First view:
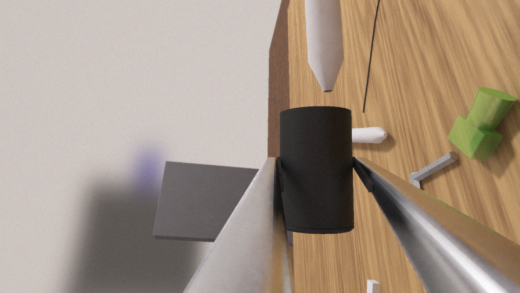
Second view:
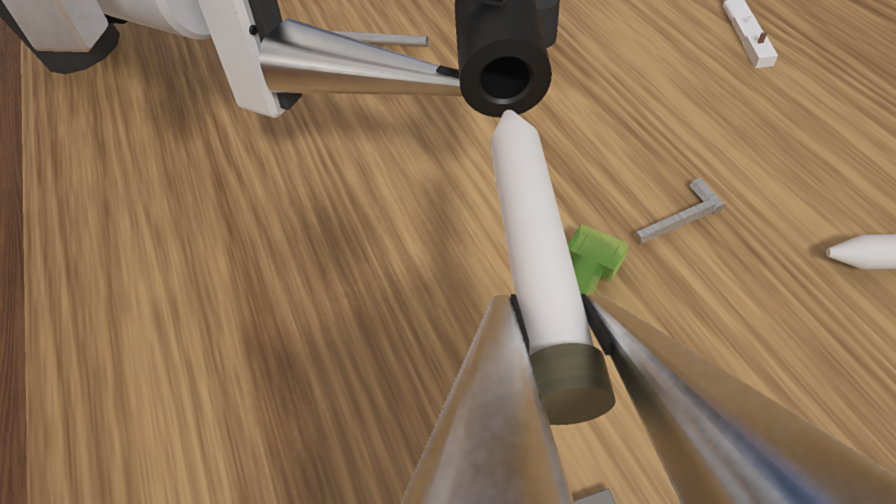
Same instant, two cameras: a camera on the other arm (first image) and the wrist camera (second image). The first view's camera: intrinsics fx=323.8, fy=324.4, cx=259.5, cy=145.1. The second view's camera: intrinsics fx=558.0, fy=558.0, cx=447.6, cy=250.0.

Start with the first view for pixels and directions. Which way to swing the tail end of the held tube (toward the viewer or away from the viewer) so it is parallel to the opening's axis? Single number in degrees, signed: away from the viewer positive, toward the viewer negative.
-1
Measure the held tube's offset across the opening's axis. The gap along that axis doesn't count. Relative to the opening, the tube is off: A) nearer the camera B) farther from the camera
B
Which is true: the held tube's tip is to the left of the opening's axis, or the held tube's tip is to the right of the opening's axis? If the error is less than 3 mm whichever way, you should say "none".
Right
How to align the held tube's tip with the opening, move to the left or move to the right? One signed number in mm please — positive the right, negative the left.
-6.8
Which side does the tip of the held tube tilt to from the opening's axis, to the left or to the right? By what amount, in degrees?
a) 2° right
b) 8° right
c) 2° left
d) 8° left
a
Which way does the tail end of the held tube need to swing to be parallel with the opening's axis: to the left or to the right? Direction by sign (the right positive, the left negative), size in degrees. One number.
2
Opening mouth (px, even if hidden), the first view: (314, 113)
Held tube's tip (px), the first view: (328, 91)
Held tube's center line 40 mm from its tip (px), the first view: (323, 17)
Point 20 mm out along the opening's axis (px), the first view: (314, 75)
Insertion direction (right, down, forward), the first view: [0.00, 1.00, -0.09]
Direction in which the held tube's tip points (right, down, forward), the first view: [0.04, 0.99, -0.12]
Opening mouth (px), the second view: (505, 81)
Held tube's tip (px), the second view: (508, 114)
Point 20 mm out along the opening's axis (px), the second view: (510, 113)
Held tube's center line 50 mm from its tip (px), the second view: (528, 206)
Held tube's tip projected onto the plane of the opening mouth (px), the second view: (505, 95)
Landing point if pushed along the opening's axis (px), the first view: (328, 113)
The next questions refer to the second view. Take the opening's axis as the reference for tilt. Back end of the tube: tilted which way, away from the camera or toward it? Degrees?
Toward the camera, 2°
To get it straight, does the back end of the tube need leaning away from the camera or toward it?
Away from the camera
